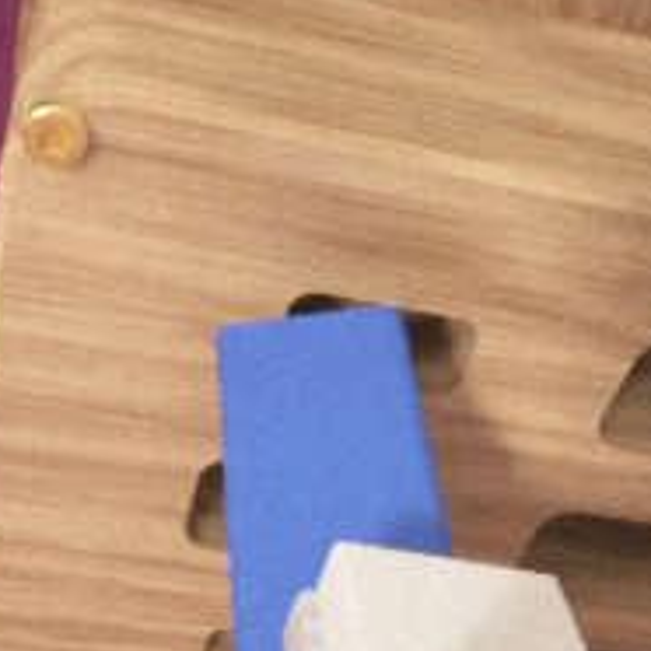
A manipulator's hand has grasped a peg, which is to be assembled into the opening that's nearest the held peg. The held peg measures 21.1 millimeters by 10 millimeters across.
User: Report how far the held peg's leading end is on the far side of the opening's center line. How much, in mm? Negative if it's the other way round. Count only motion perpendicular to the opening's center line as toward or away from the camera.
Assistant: -6.3
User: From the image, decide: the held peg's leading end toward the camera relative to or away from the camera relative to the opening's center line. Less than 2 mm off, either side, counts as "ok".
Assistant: Toward
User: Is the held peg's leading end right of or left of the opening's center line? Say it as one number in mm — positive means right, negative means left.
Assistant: -7.5
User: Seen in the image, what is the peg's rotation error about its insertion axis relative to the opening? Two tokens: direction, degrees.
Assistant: anticlockwise 20
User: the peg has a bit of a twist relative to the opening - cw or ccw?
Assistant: ccw
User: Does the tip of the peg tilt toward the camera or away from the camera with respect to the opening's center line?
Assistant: Toward
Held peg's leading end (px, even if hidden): (309, 342)
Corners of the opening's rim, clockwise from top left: (294, 287), (486, 322), (449, 404), (267, 373)
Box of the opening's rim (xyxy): [267, 287, 486, 404]
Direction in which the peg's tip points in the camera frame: [-0.05, -0.78, 0.63]
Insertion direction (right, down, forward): [-0.02, -0.70, 0.71]
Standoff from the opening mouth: 5.0 mm
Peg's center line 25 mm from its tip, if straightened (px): (328, 491)
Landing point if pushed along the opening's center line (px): (306, 317)
